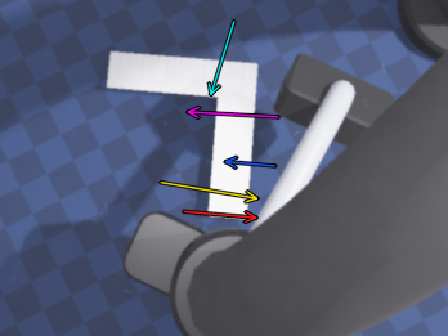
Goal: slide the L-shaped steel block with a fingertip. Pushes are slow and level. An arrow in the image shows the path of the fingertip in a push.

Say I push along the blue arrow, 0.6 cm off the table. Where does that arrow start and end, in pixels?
From [275, 165] to [225, 161]

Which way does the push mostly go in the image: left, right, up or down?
left

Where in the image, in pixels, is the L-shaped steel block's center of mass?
[204, 112]

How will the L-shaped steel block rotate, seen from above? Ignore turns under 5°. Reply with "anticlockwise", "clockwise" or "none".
clockwise
